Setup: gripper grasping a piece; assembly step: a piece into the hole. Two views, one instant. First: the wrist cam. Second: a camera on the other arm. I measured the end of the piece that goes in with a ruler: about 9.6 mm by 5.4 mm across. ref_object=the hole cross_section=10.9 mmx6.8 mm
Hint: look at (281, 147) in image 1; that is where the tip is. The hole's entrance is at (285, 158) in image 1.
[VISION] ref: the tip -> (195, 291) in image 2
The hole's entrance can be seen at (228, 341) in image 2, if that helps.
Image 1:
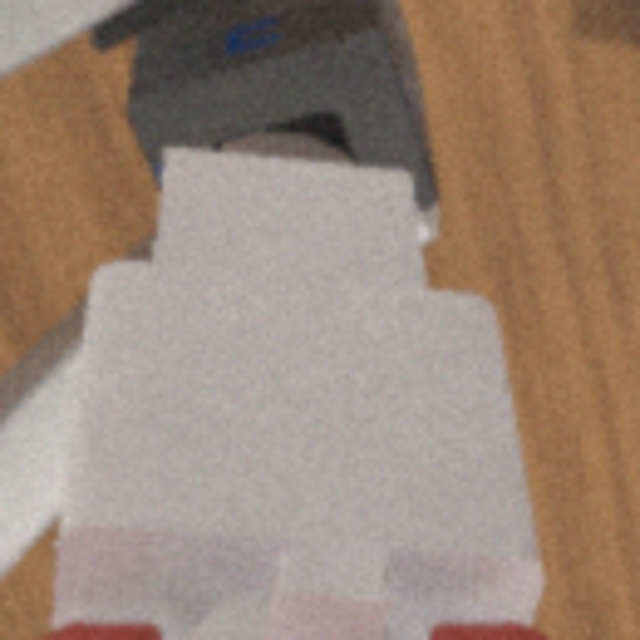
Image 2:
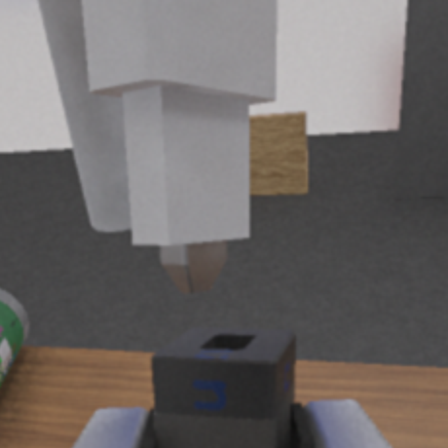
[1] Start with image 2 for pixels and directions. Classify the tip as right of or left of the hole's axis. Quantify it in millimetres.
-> Left, 4.9 mm

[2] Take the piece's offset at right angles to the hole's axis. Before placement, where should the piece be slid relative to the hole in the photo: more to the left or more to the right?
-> It should be slid more to the right.

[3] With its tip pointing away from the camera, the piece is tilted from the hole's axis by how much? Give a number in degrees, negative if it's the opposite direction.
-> 0

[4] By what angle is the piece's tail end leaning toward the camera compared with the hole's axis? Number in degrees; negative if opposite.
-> 0

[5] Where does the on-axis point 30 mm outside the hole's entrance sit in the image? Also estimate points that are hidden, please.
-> (225, 118)

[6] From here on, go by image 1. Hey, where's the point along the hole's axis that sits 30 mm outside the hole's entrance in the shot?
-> (292, 392)

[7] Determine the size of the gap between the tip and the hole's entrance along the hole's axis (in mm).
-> 7.3 mm

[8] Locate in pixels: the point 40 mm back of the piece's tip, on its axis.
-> (290, 509)

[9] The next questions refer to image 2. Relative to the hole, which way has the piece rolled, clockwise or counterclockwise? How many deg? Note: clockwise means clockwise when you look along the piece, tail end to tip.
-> Clockwise, 25°

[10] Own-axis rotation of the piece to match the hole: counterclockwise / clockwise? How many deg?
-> Counterclockwise, 25°

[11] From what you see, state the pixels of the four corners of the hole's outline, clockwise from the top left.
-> (197, 348), (216, 333), (257, 335), (242, 350)

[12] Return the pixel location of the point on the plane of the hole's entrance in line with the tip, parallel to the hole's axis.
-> (197, 338)

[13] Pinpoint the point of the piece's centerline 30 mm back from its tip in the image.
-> (187, 60)

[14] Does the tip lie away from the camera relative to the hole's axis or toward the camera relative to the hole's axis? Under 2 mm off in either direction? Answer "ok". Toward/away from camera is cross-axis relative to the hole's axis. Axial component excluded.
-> Away

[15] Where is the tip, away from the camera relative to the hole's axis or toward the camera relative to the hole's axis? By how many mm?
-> Away, 2.7 mm

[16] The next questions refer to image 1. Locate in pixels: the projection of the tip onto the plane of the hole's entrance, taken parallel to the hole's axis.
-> (280, 99)
